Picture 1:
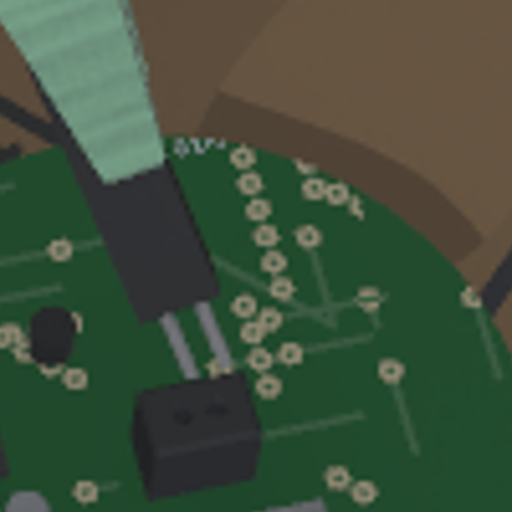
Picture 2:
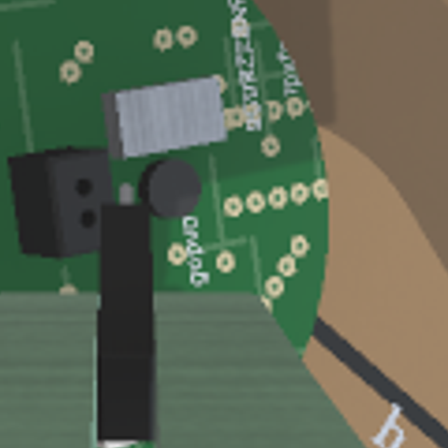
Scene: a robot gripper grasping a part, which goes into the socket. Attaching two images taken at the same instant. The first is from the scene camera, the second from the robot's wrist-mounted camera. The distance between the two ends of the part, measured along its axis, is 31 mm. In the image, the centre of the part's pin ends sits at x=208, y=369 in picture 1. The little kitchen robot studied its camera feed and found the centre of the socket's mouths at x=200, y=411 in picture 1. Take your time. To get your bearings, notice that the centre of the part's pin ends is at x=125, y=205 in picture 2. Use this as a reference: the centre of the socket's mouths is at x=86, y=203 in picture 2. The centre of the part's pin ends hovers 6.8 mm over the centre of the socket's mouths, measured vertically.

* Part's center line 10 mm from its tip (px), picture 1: x=163, y=264
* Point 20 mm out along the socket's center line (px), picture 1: x=224, y=284
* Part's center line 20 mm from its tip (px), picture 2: x=125, y=321
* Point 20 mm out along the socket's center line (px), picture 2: x=213, y=212
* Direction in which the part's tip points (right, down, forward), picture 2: [0.00, -0.32, 0.95]
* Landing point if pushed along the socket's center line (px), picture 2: x=86, y=202
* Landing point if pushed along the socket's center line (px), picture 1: x=201, y=411

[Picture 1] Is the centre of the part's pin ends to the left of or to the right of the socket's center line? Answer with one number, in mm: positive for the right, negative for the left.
0.0

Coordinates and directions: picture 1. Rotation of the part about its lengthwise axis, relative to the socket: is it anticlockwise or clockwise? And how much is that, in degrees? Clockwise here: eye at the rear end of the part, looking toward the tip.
4° clockwise

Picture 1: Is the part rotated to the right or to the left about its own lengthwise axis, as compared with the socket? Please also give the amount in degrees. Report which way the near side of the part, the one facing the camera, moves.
4° left

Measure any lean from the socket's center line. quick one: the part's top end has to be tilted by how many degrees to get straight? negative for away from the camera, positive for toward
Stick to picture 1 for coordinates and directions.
+21°

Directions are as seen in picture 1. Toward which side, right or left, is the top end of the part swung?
left

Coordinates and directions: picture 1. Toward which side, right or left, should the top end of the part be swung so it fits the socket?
right

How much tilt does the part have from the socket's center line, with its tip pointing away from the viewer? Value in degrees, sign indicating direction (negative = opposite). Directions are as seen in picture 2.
26

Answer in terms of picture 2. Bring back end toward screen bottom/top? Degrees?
Toward screen top, 22°
